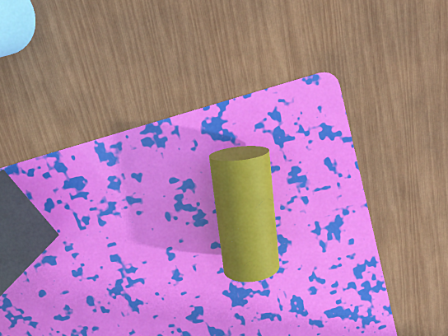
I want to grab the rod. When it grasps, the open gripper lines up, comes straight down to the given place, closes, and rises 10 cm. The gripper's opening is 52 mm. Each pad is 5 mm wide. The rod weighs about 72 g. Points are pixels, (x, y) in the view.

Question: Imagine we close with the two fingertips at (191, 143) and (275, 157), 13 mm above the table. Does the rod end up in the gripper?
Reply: No.
